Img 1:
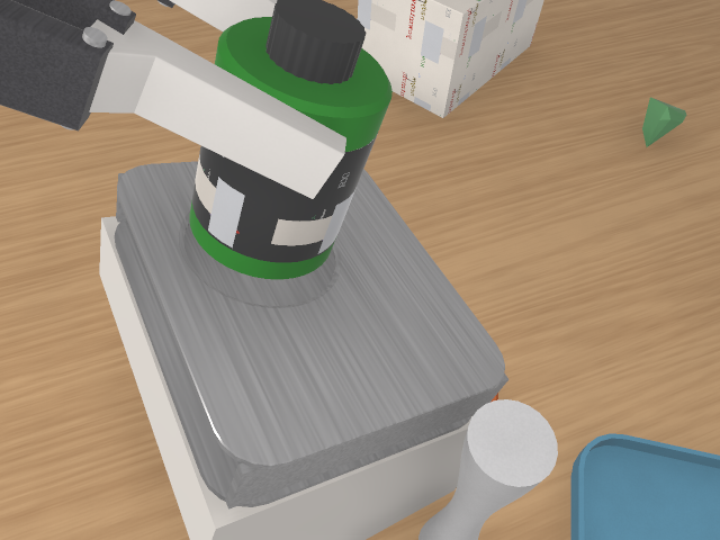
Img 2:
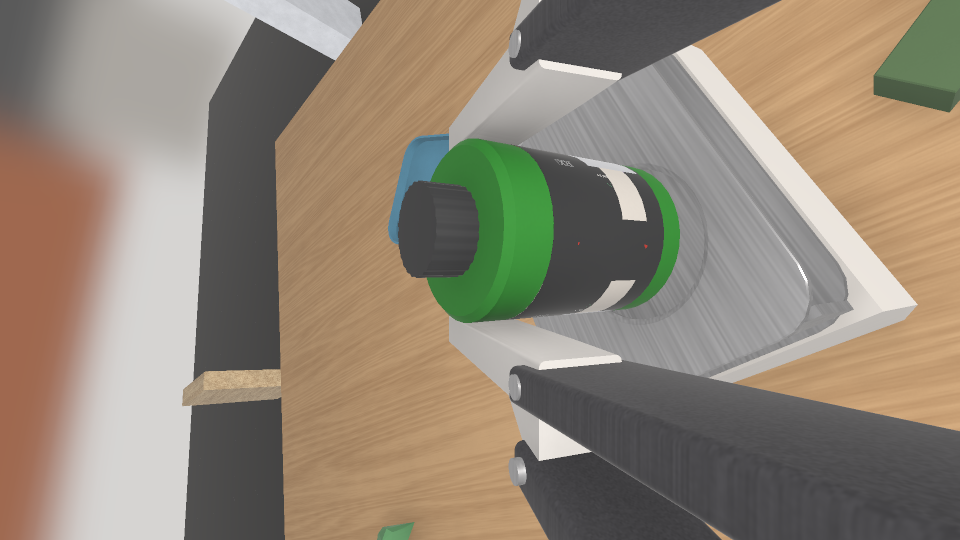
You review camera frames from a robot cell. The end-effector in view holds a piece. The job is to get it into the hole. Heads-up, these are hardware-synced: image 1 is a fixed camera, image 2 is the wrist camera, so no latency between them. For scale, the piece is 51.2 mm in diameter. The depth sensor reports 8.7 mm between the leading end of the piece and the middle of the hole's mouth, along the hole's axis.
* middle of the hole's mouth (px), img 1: [263, 245]
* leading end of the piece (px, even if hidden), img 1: [262, 230]
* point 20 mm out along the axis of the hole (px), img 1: [274, 204]
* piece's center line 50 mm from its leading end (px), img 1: [295, 111]
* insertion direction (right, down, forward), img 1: [-0.31, 0.68, 0.66]
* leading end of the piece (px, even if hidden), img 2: [618, 238]
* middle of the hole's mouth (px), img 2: [629, 244]
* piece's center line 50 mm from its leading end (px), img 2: [506, 233]
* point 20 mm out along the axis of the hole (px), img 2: [592, 243]
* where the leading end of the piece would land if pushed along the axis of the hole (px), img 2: [633, 239]
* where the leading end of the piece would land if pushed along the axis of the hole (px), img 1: [257, 247]
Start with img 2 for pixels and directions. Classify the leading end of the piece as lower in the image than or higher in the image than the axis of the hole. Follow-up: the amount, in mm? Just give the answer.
higher, 2.0 mm
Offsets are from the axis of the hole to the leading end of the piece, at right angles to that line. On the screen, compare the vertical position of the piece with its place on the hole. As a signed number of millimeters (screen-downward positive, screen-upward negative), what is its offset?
-2.0 mm
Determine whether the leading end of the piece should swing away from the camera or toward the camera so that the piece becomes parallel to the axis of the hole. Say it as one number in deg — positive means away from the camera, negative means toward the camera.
0
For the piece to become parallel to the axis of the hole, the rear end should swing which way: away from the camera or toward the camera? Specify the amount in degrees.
0°
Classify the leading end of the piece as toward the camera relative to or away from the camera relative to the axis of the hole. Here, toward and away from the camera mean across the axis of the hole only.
toward
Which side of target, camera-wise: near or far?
Near.
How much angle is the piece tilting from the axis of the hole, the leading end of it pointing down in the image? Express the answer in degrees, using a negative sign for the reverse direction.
0
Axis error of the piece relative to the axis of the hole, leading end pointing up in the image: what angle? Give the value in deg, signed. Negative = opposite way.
0
